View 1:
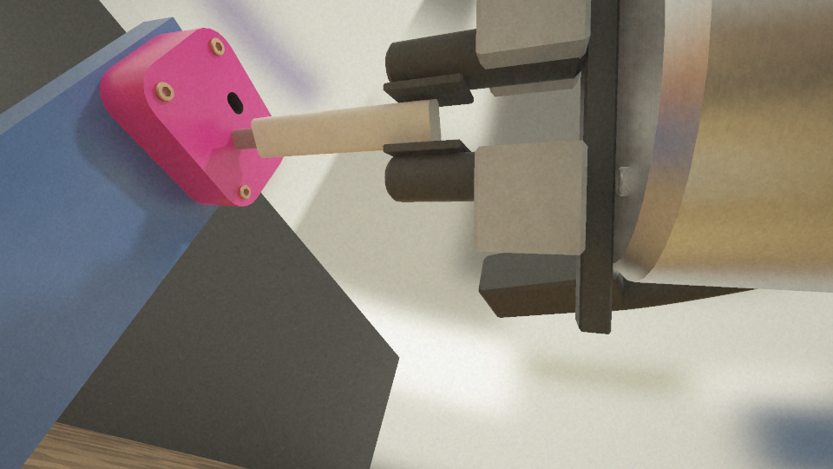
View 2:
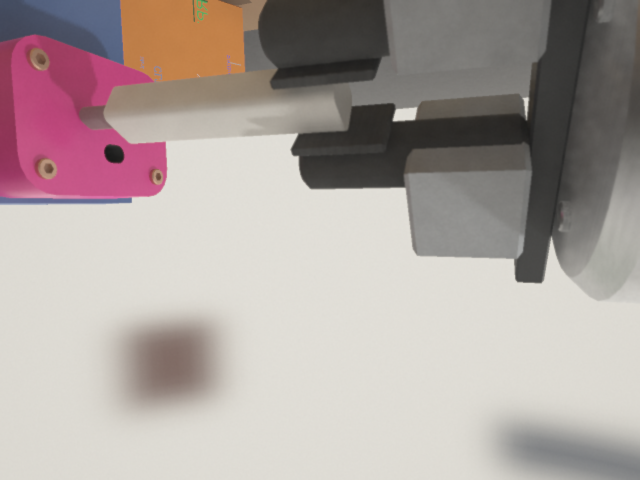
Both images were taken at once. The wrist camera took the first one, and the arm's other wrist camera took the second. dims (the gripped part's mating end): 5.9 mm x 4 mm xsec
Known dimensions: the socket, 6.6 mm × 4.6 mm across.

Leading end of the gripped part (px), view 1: (237, 139)
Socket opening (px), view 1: (235, 103)
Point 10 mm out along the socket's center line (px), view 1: (263, 101)
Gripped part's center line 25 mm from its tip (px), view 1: (308, 133)
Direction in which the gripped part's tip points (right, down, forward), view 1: [-0.95, -0.02, 0.32]
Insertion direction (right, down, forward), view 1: [-0.95, -0.06, 0.31]
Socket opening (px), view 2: (114, 154)
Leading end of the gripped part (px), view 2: (88, 118)
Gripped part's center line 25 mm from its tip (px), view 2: (180, 110)
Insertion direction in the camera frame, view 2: [-0.93, 0.00, 0.36]
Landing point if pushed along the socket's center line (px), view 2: (87, 118)
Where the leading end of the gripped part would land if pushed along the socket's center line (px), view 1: (237, 139)
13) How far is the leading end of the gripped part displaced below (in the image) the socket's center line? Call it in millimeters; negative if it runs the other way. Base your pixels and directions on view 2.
-8.8
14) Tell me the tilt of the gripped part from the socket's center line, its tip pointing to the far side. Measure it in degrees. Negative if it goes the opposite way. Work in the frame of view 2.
-1.8
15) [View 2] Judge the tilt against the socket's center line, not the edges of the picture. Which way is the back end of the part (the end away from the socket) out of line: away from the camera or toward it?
Away from the camera
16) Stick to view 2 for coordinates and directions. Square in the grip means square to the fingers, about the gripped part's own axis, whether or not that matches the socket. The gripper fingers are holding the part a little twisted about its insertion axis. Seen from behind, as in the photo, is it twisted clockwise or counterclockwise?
Counterclockwise
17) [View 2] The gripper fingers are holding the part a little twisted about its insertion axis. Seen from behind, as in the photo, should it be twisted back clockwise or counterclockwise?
Clockwise
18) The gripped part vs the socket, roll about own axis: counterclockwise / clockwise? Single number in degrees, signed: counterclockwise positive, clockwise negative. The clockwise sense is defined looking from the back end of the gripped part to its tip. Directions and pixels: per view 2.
-29.3
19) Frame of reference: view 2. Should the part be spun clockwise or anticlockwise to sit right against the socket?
anticlockwise
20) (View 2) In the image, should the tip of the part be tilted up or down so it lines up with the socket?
down
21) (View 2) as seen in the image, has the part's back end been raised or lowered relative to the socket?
it's been lowered.
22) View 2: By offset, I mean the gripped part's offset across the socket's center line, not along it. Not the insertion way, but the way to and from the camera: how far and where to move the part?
5.7 mm farther from the camera
